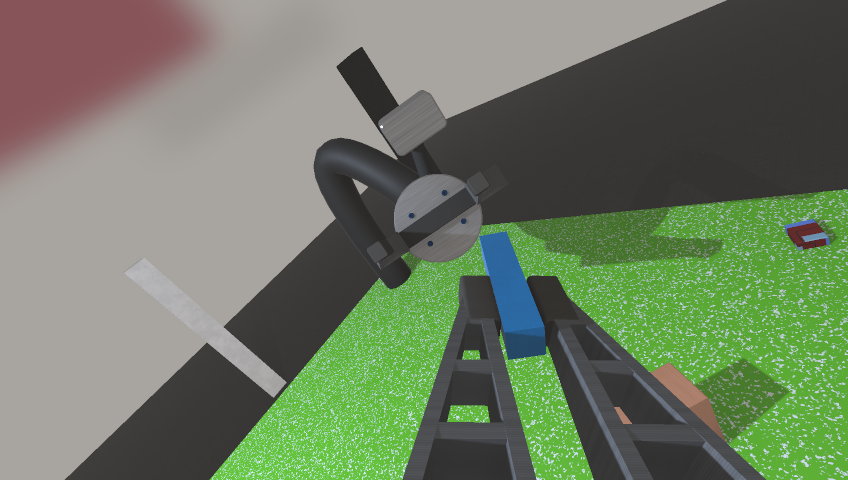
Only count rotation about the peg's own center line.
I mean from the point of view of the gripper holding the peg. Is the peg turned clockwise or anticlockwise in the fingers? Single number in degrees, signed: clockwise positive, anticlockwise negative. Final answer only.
-12
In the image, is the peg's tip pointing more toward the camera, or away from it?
Away
